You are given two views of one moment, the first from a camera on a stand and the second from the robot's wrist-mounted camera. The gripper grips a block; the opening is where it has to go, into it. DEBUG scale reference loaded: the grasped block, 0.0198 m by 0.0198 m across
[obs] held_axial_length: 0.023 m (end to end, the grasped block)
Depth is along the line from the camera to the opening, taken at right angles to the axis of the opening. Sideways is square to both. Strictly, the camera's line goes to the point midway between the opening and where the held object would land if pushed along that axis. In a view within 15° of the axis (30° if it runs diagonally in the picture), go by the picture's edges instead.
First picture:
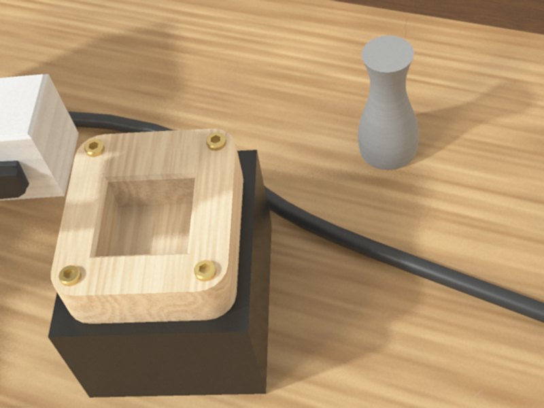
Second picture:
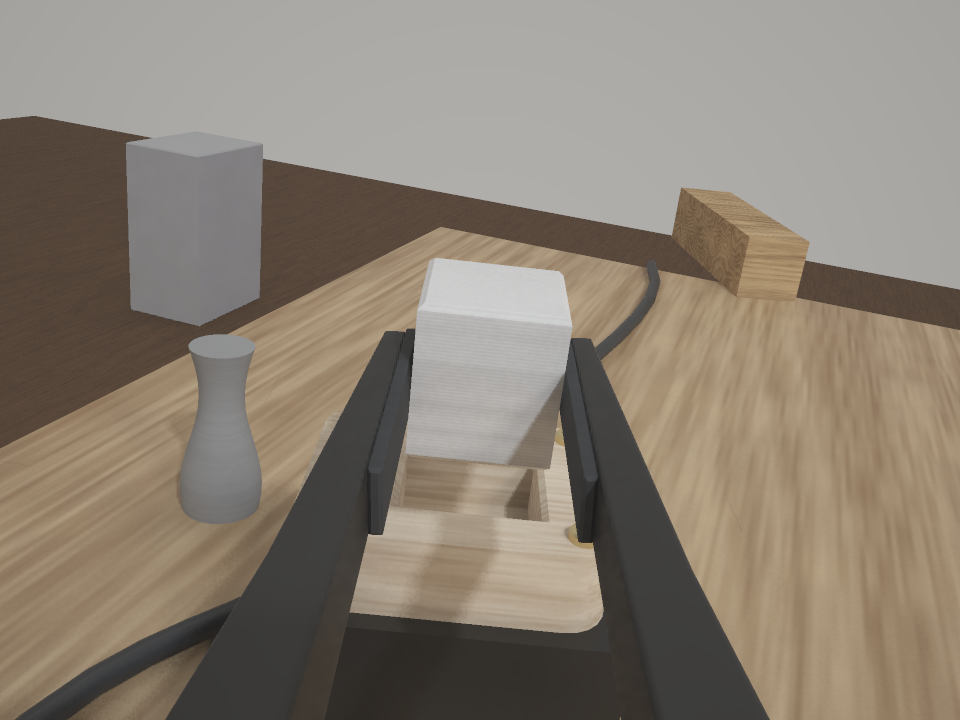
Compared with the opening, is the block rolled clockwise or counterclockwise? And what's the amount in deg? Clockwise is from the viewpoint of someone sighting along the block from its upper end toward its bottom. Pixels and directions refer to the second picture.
0°
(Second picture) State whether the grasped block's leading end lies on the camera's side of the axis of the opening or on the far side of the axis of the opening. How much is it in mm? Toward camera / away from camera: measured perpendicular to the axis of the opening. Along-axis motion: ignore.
camera's side, 23.4 mm
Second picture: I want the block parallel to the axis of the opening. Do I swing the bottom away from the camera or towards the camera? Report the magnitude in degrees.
towards, 2°
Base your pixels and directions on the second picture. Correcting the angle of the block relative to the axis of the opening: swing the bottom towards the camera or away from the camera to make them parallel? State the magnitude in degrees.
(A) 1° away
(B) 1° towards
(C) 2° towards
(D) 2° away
C
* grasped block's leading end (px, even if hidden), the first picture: (34, 168)
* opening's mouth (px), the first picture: (145, 213)
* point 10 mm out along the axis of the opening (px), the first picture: (136, 191)
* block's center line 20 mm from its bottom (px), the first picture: (2, 114)
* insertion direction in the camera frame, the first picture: [0.11, 0.59, 0.80]
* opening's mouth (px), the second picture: (471, 475)
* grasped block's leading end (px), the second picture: (479, 431)
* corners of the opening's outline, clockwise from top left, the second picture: (409, 437), (536, 450), (543, 518), (397, 503)
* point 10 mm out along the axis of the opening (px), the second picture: (478, 424)
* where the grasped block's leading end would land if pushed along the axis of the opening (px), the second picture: (464, 548)
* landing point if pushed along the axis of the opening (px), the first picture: (60, 215)
